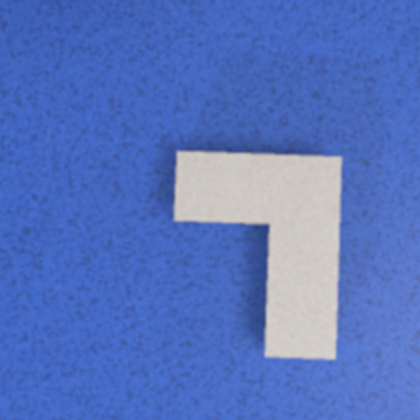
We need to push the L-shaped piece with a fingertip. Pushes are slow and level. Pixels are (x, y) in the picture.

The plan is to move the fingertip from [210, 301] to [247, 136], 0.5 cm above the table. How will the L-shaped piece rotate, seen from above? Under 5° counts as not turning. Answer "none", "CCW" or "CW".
CW
